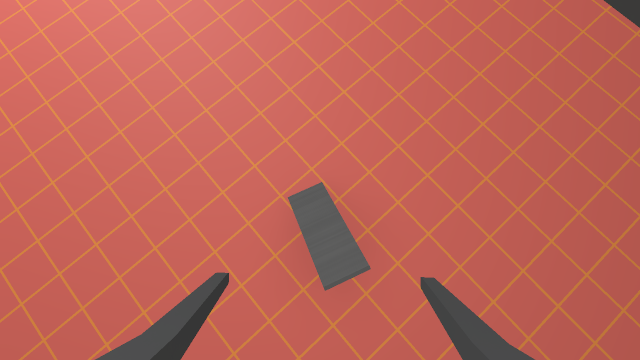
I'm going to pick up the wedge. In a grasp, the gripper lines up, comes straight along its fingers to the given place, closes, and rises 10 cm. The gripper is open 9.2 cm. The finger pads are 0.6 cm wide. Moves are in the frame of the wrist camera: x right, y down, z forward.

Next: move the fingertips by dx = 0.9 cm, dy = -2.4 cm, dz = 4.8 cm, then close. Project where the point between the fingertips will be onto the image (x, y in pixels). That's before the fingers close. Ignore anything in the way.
(337, 217)

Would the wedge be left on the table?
No.

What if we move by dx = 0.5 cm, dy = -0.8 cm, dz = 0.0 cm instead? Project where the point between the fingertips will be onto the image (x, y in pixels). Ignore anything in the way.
(334, 262)

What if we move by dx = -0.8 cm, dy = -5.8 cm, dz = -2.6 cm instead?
(304, 155)
